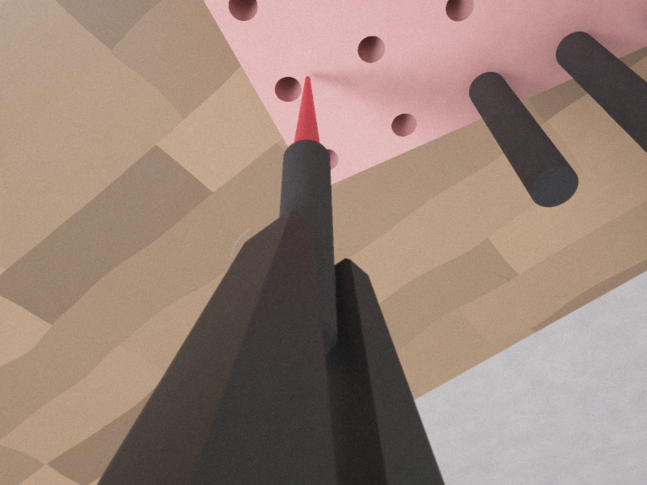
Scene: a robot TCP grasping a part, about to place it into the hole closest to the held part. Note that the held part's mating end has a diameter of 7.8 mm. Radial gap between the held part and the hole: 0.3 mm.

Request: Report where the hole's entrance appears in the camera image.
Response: (288, 89)

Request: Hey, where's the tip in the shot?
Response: (307, 78)

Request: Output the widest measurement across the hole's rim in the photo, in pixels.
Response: 27 px

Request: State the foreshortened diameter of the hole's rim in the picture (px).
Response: 25 px

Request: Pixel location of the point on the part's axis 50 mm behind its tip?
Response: (306, 169)

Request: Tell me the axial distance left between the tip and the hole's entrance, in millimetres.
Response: 3.0 mm

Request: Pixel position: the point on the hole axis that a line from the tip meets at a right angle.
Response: (288, 93)

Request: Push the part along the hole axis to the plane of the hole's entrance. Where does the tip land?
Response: (307, 74)

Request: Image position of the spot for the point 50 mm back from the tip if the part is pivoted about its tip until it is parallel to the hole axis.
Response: (318, 159)

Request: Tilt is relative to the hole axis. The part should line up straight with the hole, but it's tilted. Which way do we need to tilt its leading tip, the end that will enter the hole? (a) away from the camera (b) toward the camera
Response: a

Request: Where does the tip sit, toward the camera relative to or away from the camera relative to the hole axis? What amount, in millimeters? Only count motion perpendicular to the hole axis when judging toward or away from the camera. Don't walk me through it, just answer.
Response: Toward, 4.2 mm

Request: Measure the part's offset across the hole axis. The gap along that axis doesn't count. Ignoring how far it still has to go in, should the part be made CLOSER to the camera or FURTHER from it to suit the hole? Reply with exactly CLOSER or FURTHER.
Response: FURTHER

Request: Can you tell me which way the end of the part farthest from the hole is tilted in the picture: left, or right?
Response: Left

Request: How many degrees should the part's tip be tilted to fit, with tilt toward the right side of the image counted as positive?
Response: -4°

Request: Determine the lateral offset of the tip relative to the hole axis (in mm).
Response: 7.7 mm
